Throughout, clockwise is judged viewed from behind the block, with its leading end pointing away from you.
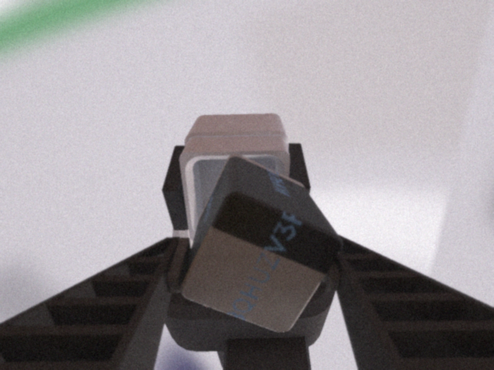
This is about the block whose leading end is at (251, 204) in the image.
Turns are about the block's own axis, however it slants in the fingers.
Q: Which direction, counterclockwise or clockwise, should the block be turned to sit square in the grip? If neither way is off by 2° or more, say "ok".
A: Counterclockwise
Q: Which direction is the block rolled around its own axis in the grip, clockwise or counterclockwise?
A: Clockwise
